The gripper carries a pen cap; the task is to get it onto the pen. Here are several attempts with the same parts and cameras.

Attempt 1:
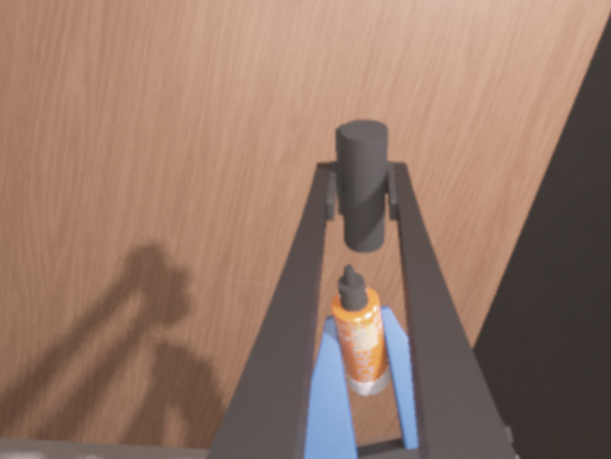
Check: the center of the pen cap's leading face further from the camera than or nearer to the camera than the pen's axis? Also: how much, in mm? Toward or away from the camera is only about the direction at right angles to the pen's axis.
further, 8 mm

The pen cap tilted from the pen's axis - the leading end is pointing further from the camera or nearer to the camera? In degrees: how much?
further, 3.9 deg

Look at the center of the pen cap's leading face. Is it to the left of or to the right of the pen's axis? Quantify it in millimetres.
right, 8 mm
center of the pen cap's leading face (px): (364, 239)
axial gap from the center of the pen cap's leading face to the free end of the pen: 5 mm

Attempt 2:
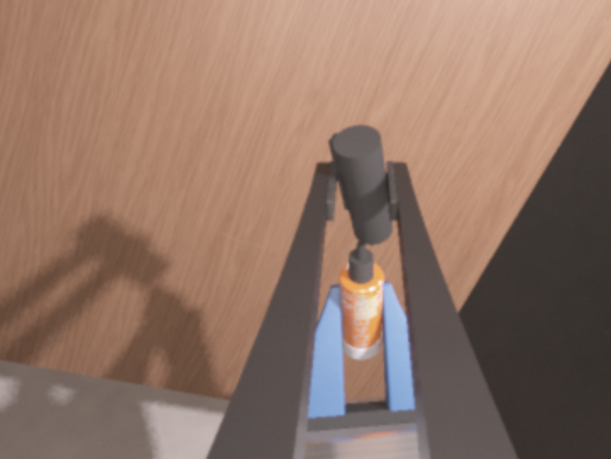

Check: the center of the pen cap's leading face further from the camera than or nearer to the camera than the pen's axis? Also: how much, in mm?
0 mm

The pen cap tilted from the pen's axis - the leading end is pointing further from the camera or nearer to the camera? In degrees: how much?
further, 13.3 deg

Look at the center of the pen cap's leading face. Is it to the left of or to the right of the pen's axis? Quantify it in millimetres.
right, 5 mm
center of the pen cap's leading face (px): (373, 229)
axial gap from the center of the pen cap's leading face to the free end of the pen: 7 mm

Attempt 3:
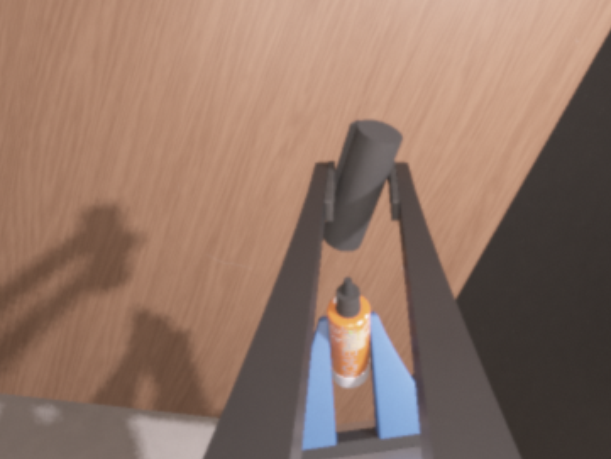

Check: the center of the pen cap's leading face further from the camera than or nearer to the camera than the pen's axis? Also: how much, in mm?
nearer, 2 mm

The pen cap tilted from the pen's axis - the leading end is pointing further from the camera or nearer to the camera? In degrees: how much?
nearer, 0.6 deg

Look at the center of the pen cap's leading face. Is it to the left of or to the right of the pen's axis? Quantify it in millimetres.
left, 2 mm
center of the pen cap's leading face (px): (341, 237)
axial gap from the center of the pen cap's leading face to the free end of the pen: 24 mm

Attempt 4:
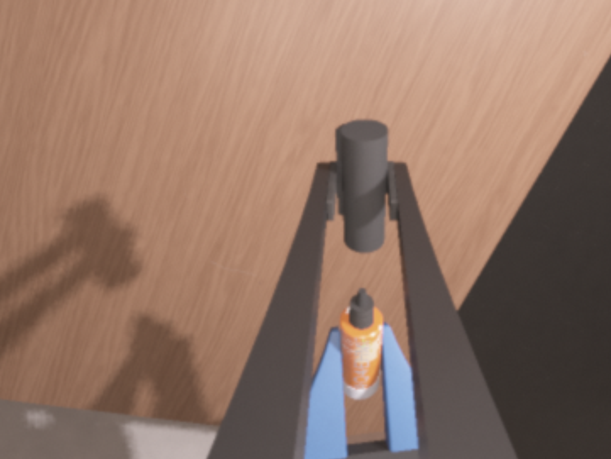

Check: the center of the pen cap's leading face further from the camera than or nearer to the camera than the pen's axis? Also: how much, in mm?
further, 2 mm

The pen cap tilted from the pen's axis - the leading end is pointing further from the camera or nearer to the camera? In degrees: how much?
0.0 deg

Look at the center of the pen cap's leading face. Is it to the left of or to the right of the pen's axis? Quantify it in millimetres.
0 mm
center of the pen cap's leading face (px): (364, 239)
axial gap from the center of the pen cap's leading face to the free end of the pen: 25 mm

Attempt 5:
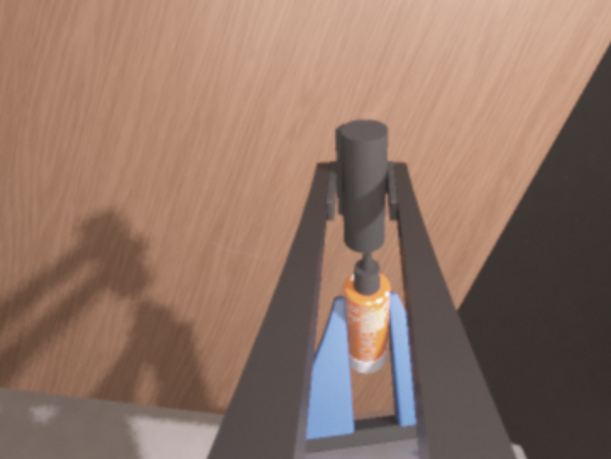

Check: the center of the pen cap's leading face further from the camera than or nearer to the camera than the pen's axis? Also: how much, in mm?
further, 2 mm

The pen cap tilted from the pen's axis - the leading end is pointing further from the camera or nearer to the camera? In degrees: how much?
0.0 deg

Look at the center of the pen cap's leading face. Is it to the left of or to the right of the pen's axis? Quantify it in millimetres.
left, 1 mm
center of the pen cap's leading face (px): (364, 239)
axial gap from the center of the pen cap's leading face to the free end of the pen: 5 mm

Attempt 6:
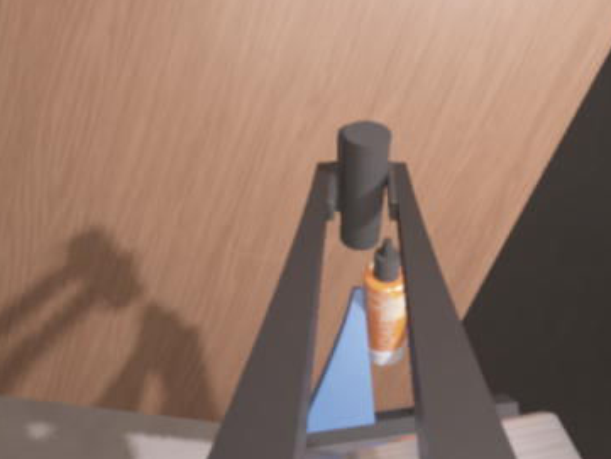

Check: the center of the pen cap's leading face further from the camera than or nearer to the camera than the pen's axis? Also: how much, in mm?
0 mm

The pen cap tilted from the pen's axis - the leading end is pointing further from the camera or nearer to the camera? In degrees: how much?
further, 6.5 deg

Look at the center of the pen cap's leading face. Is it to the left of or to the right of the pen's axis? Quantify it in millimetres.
left, 11 mm
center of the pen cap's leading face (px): (359, 236)
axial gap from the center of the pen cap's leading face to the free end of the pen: 1 mm

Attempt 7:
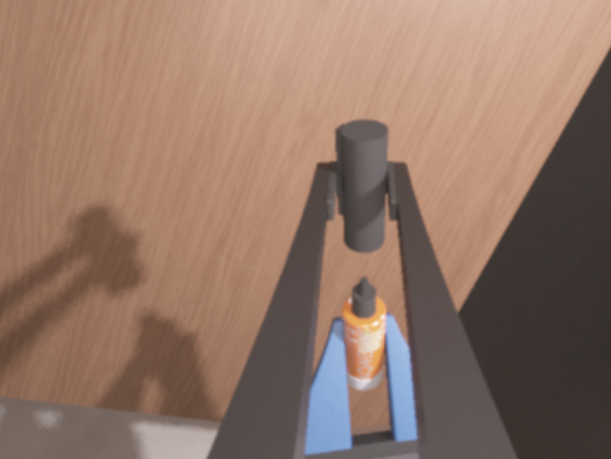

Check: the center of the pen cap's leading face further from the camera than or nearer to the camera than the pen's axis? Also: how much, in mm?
0 mm

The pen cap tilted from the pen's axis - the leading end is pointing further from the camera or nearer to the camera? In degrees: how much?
0.0 deg

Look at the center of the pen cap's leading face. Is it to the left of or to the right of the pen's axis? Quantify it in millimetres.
0 mm
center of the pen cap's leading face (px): (364, 239)
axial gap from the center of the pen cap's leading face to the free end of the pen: 21 mm

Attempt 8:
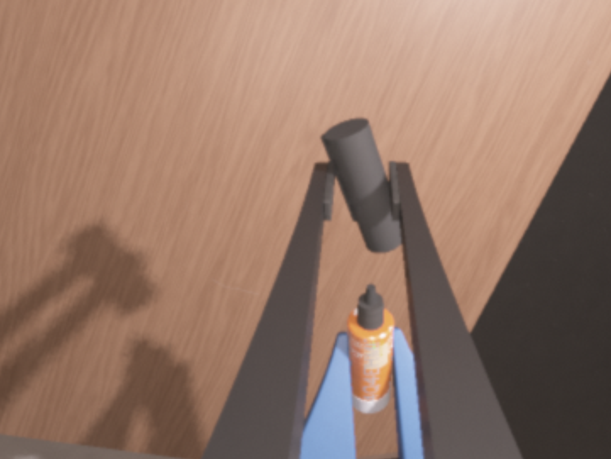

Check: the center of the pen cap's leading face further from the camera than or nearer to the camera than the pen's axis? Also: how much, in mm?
further, 5 mm

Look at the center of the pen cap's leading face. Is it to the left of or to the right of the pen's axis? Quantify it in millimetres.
right, 5 mm
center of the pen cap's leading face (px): (385, 240)
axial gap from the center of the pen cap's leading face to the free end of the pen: 18 mm
